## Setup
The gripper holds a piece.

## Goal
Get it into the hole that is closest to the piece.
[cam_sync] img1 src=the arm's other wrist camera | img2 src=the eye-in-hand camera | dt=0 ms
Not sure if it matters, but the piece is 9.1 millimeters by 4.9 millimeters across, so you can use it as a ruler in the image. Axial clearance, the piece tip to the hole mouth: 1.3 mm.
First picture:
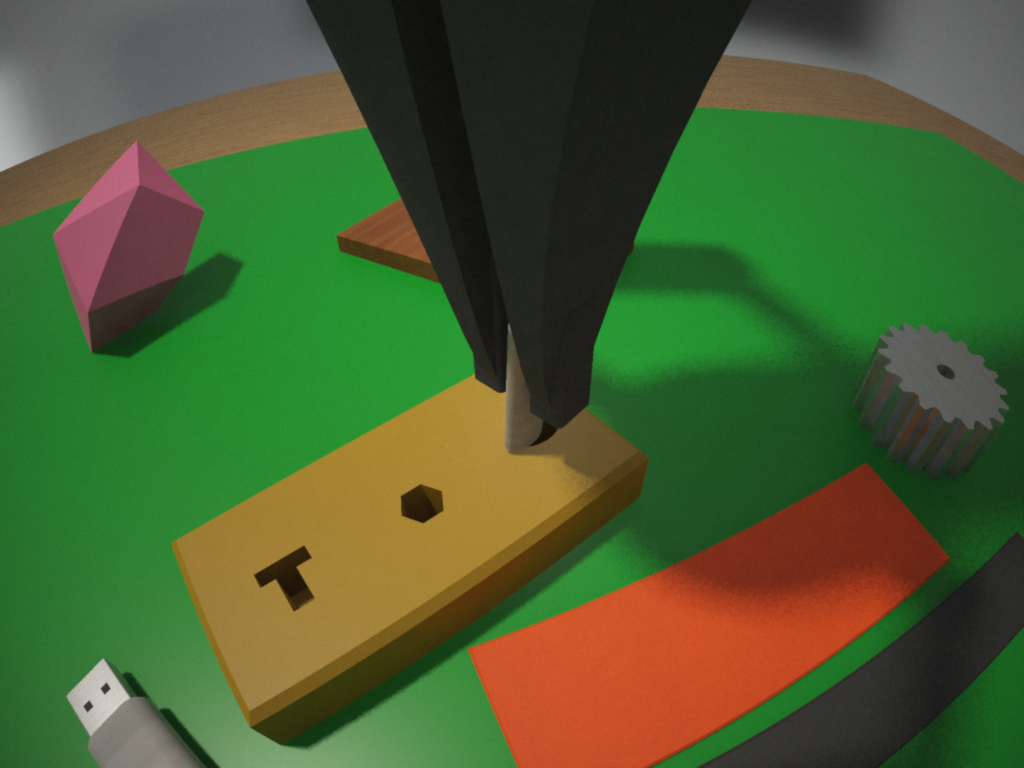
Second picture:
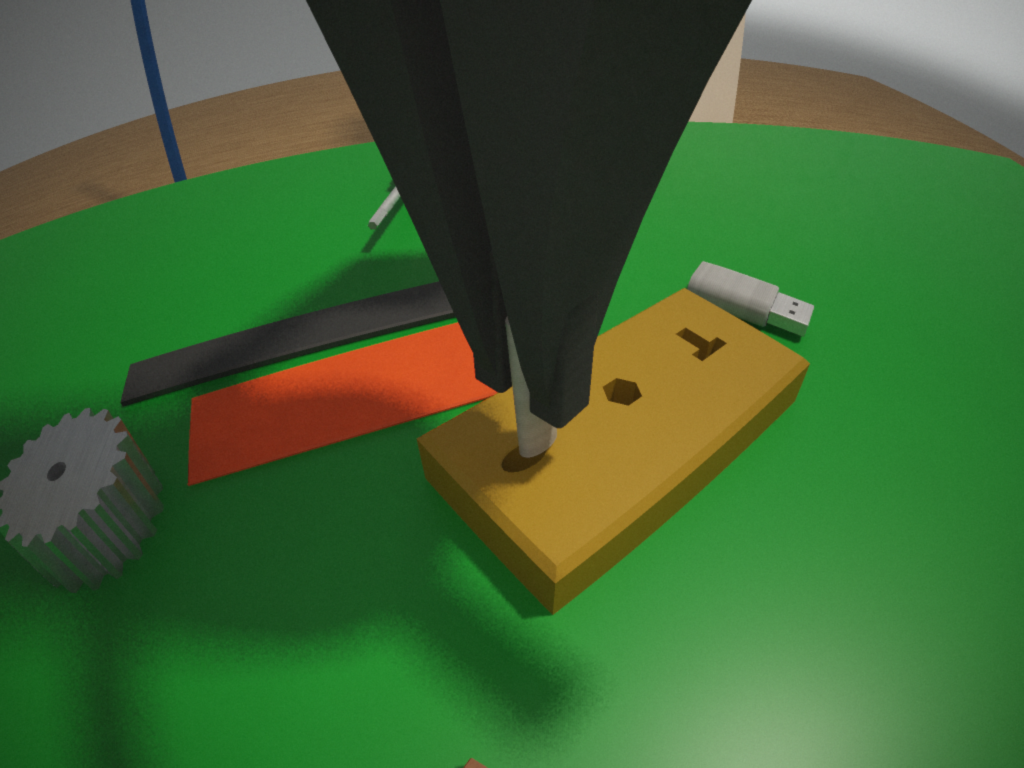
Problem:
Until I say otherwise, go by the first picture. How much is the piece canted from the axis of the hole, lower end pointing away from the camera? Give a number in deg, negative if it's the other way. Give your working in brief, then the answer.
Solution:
Lower end at (523, 435)
10 mm back along its center line: (526, 398)
If it were straight, that would be at (522, 396)
The difference has a component of 2.4 px nearer to the camera
At about 4.03 px/mm, that's 2.4 / 4.03 = 0.6 mm
Its top leans asin(0.6 / 10) = 3° that way, so its lower end points further from the camera
Answer: 3
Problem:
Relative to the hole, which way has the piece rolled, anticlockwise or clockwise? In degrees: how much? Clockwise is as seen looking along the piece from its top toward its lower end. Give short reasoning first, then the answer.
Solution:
Across its lower end, its midline runs from (513, 428) to (533, 442)
Matched to the hole, that would run from (515, 427) to (531, 443)
So it's rolled about 9° anticlockwise
Answer: anticlockwise, 9°
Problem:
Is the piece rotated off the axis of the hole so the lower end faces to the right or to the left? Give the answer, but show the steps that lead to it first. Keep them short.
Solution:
Lower end at (523, 435)
10 mm back along its center line: (526, 398)
If it were straight, that would be at (522, 396)
The difference has a component of 3.5 px to the right
At about 5.81 px/mm, that's 3.5 / 5.81 = 0.6 mm
Its top leans asin(0.6 / 10) = 3° that way, so its lower end points to the left
Answer: left
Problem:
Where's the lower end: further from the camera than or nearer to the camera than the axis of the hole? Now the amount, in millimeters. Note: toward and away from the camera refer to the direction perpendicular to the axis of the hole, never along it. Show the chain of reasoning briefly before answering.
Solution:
The first picture: lower end at (523, 435), hole at (537, 431)
The second picture: lower end at (538, 441), hole at (523, 455)
Let g be the gap along the axis, d the offset away from the first picture's camera, and s the offset to the right in the first picture
s ≈ -2.7 mm
In the first picture it looks -0.8 mm out along the axis: 0.68 g + 0.74 d + 0.01 s = -0.8
In the second picture it looks 2.5 mm out along the axis: 0.65 g - 0.76 d + 0.01 s = 2.5
Solving: g = 1.3 mm, d = -2.2 mm
Answer: nearer, 2.2 mm
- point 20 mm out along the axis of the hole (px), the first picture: (538, 348)
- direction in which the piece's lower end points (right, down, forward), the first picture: [-0.04, 0.69, 0.73]
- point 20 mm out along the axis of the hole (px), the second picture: (522, 373)
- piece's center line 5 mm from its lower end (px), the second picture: (537, 422)
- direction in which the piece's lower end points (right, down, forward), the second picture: [0.08, 0.77, 0.63]
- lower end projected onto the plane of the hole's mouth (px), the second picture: (538, 446)
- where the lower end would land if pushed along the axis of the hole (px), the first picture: (523, 439)
